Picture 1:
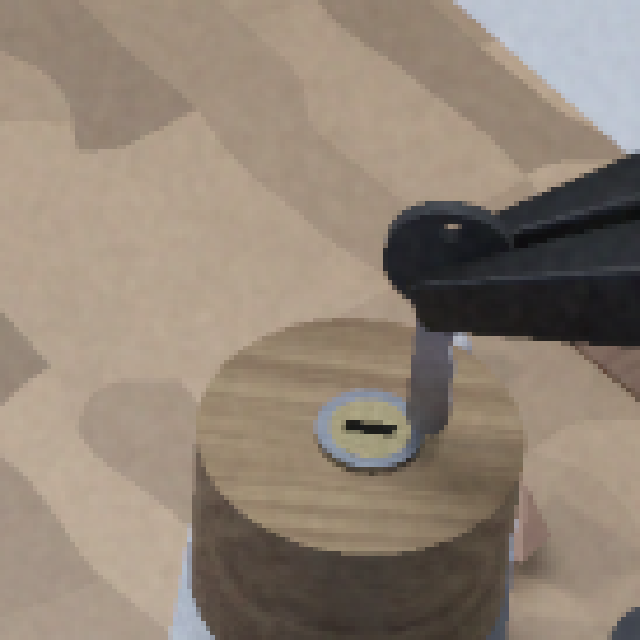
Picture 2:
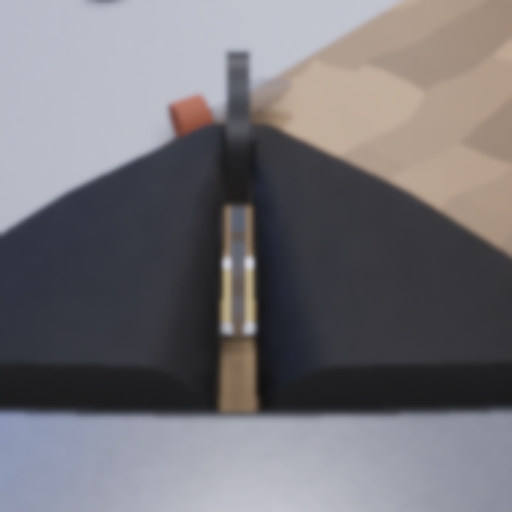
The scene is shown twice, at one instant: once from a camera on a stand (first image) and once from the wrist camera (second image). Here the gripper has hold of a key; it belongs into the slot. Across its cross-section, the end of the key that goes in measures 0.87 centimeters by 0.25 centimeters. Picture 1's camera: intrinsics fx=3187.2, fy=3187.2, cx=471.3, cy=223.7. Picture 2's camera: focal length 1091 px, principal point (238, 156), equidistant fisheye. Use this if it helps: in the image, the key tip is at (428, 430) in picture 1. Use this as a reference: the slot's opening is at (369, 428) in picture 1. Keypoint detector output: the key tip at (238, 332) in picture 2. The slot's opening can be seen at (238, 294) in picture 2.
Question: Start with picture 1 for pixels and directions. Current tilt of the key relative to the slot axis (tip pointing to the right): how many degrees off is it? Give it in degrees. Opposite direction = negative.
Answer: 0
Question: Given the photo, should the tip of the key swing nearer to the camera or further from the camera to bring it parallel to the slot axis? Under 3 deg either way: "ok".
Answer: ok
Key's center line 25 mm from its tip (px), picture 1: (440, 328)
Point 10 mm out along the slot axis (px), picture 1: (373, 388)
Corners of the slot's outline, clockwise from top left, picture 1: (345, 419), (396, 425), (394, 437), (343, 431)
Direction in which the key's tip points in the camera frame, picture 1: [-0.09, 0.74, 0.66]
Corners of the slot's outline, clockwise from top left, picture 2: (230, 277), (246, 277), (246, 312), (229, 312)
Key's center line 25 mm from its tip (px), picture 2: (238, 219)
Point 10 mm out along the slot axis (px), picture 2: (238, 252)
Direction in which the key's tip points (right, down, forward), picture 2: [0.00, 0.80, 0.59]
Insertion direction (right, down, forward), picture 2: [0.00, 0.80, 0.59]
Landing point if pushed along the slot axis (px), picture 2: (238, 337)
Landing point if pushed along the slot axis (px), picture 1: (428, 435)
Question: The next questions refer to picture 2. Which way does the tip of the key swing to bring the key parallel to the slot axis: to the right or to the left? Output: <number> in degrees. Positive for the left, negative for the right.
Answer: 0
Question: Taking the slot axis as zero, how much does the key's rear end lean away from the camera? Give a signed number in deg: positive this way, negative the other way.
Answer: 0
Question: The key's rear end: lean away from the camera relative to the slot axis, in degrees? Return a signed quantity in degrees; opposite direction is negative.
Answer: 0
